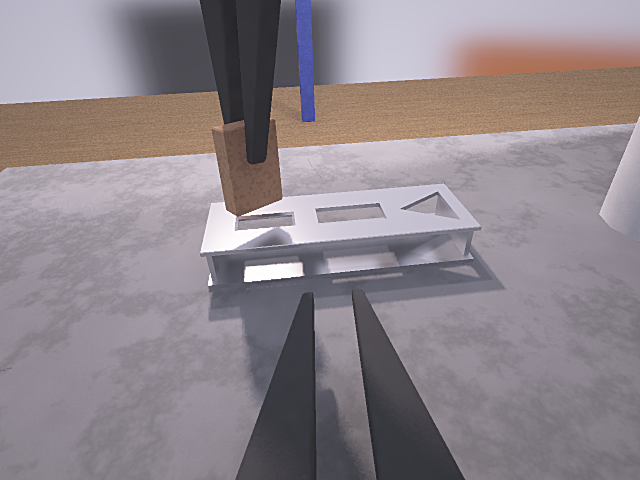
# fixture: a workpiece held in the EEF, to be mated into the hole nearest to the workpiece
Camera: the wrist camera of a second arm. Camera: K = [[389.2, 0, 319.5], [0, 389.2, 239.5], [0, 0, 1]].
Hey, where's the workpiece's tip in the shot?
(255, 205)
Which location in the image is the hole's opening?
(265, 220)
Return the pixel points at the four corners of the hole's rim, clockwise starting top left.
(238, 217), (291, 212), (292, 224), (236, 229)
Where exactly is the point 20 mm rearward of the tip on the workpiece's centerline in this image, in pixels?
(250, 171)
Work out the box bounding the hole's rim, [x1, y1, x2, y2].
[236, 212, 292, 229]
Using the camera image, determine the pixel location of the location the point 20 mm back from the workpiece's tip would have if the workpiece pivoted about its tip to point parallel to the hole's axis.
(250, 172)
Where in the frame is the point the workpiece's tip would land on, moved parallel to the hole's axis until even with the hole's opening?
(258, 227)
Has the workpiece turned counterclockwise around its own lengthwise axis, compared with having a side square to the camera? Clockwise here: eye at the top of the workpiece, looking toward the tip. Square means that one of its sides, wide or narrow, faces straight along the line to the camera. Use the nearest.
Yes
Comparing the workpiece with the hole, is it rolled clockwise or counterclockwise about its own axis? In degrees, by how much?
36° counterclockwise
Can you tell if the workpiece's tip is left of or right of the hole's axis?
Left
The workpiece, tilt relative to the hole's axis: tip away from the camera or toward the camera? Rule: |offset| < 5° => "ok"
ok
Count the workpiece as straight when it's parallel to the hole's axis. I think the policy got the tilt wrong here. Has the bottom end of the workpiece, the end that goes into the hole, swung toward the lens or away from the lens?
toward
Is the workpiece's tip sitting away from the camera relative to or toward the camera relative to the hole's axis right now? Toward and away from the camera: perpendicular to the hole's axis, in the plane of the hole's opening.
Toward
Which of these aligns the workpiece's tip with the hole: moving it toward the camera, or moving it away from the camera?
Away
